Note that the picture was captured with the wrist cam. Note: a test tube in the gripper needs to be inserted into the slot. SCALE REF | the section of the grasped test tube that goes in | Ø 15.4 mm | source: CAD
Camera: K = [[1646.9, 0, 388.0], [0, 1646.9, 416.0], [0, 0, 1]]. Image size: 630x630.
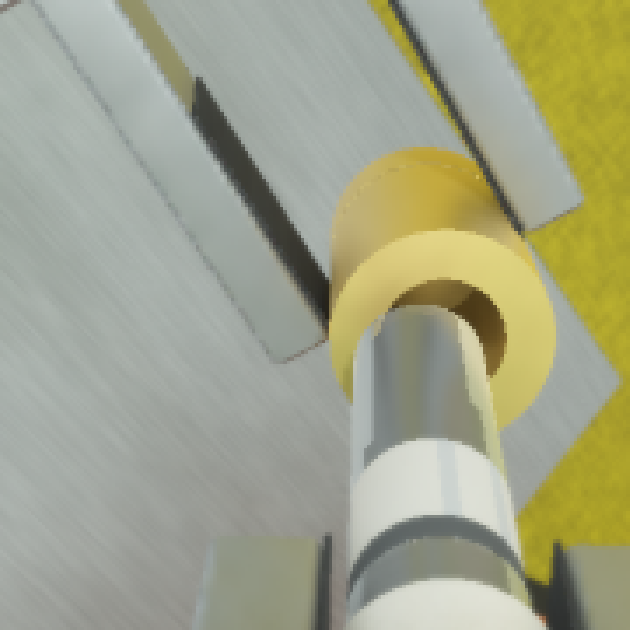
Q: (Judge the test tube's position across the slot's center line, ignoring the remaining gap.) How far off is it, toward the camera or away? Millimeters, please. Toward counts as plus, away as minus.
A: +1.8 mm
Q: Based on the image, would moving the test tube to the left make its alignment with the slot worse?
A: Yes
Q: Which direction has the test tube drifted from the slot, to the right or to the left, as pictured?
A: It has drifted to the left.
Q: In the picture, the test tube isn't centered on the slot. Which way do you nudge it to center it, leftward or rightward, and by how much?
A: Rightward, 3.4 mm
